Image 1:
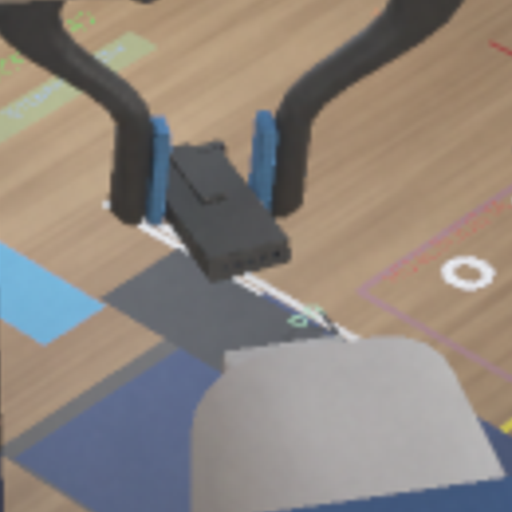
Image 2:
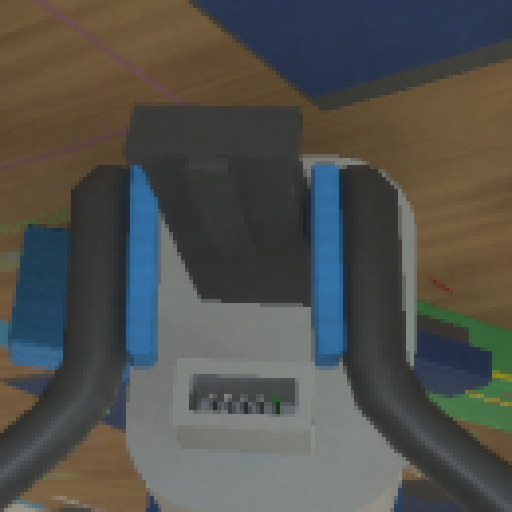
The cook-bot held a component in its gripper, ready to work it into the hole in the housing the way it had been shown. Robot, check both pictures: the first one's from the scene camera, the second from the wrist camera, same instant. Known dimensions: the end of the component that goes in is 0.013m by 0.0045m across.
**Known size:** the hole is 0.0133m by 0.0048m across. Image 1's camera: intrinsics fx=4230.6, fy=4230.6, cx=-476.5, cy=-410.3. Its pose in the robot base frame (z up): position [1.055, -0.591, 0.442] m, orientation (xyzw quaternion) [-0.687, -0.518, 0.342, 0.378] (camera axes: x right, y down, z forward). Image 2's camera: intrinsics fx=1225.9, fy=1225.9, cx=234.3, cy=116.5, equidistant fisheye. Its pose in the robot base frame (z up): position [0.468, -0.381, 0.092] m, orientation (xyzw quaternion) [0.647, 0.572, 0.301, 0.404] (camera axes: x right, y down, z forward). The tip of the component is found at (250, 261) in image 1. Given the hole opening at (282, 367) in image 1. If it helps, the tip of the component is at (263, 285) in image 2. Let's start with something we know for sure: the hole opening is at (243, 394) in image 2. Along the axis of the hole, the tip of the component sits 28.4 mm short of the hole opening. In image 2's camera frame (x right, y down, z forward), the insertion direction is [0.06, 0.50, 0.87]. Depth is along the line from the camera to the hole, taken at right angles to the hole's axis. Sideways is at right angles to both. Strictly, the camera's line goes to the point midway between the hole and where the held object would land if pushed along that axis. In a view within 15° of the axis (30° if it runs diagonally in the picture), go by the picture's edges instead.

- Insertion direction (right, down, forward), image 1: [0.13, 0.47, -0.87]

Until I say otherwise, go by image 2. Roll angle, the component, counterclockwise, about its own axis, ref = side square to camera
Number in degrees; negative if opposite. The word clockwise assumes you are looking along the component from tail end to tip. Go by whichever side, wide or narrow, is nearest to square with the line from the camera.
-24
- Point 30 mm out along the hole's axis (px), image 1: (225, 240)
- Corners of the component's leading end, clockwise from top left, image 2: (205, 263), (328, 269), (324, 308), (199, 302)
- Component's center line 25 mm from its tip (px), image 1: (187, 176)

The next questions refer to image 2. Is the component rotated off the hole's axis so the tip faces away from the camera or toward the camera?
Toward

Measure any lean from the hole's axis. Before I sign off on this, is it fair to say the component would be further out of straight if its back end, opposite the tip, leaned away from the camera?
Yes
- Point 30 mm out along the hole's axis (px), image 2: (227, 309)
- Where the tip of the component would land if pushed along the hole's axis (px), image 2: (272, 370)

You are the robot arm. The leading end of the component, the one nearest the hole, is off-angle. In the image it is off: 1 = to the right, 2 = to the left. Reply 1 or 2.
1

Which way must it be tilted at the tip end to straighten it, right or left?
left
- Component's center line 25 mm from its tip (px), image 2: (219, 155)

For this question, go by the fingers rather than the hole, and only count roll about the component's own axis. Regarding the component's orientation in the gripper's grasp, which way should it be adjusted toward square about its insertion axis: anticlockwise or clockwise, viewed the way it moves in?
Anticlockwise

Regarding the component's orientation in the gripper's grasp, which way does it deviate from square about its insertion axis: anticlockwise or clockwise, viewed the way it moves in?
Clockwise

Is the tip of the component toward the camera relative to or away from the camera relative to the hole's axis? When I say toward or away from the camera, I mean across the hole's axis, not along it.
Away

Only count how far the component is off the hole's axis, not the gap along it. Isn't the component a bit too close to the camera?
No
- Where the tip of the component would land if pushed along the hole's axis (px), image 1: (305, 382)

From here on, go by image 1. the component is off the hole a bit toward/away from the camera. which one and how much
away, 4.3 mm

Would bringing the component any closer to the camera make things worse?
No
